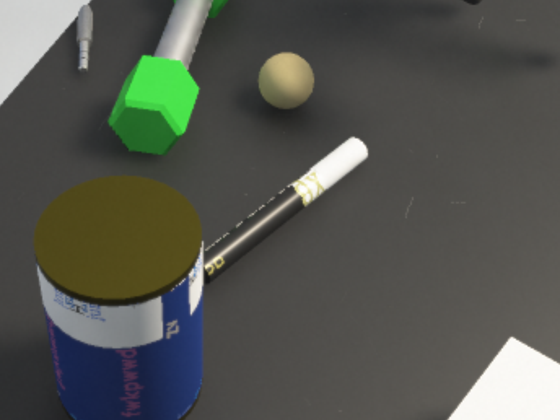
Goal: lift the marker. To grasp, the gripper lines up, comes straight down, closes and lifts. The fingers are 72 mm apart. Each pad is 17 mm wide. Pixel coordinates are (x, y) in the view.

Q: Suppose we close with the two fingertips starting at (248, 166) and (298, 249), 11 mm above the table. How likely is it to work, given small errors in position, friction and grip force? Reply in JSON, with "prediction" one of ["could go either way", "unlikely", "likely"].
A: {"prediction": "could go either way"}
